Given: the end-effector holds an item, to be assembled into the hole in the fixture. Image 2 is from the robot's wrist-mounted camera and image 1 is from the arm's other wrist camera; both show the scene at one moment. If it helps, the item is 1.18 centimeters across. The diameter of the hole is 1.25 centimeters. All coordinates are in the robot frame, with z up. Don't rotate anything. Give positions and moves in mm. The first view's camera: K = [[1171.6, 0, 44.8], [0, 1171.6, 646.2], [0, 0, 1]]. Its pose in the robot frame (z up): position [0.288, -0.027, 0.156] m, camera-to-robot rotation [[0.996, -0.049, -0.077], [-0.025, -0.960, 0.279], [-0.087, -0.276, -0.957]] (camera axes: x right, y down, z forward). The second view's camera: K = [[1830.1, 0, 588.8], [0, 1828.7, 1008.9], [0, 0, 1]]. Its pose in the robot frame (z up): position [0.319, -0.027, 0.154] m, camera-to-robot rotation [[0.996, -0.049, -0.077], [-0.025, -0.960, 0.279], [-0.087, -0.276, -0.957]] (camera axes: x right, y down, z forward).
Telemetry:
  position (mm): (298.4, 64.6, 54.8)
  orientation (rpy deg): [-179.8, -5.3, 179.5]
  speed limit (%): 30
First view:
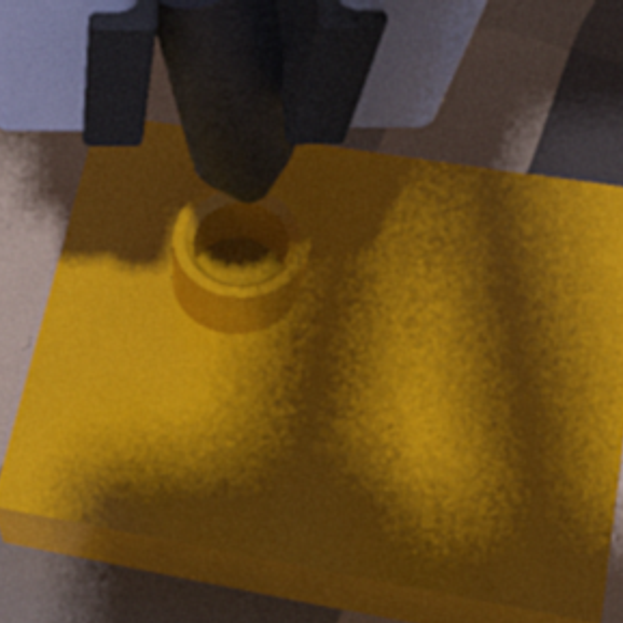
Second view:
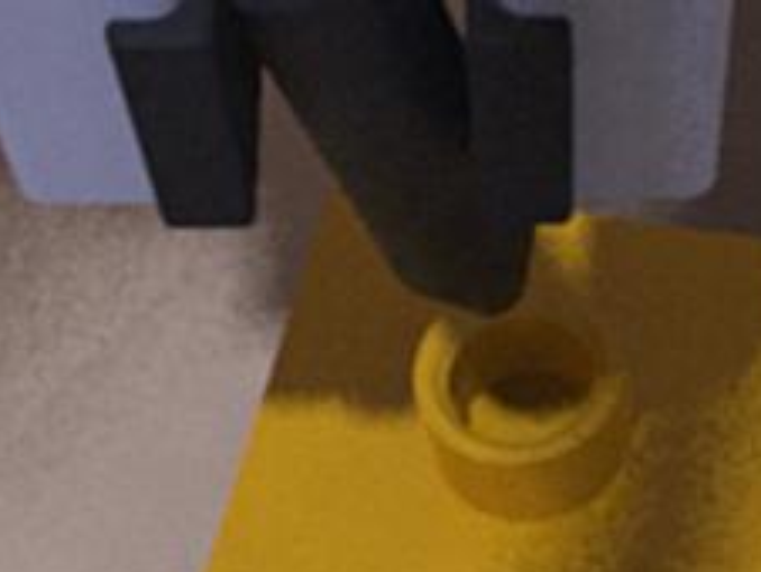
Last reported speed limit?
30%

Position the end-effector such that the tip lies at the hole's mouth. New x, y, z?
(298.5, 67.3, 40.8)
